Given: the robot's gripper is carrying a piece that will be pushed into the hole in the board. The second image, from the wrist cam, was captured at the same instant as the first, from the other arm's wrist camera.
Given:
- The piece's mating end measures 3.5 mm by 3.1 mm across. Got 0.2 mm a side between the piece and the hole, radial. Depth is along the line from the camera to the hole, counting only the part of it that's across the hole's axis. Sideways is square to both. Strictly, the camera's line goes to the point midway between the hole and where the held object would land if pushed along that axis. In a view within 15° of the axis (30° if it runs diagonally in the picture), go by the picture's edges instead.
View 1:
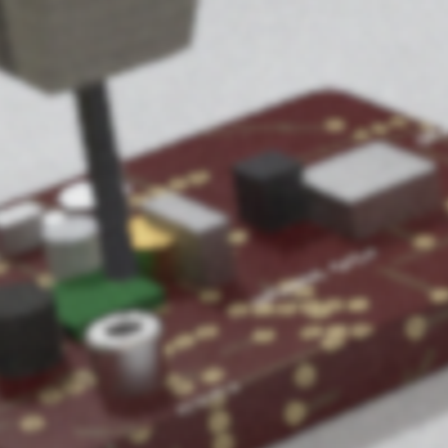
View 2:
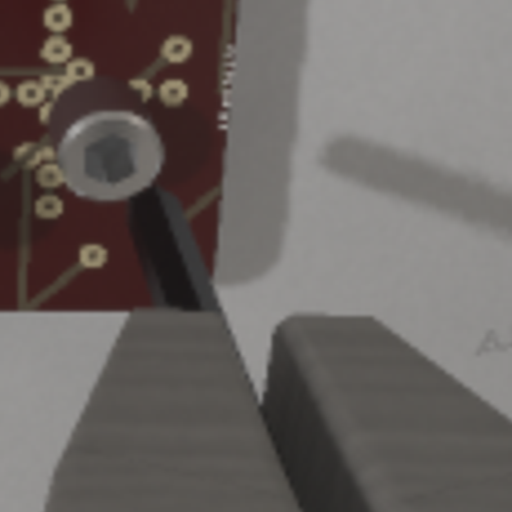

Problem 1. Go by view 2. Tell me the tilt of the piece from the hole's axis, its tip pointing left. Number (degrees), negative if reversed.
0
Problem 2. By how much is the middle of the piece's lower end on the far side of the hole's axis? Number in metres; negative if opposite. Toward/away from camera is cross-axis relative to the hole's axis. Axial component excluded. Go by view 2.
0.0005
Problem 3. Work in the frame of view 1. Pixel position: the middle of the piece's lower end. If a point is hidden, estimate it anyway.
(122, 276)
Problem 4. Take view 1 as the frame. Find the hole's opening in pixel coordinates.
(123, 329)
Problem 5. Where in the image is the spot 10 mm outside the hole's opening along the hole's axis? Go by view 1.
(106, 229)
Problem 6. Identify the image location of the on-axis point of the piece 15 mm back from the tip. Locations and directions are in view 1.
(96, 123)
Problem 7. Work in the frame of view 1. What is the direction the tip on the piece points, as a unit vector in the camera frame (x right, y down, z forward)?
[0.04, 0.90, 0.43]
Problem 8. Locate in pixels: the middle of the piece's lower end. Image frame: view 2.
(151, 207)
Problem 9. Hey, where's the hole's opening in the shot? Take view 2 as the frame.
(111, 160)
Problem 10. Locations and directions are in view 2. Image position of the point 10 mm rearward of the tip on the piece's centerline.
(185, 301)
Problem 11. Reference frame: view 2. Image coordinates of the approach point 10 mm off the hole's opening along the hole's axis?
(140, 245)
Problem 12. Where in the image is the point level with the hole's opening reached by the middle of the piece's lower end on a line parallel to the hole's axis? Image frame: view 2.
(133, 160)
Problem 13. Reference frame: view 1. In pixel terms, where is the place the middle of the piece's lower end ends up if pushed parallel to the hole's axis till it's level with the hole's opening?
(132, 333)
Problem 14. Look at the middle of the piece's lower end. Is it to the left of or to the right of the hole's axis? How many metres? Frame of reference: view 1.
Right, 0.0007 m
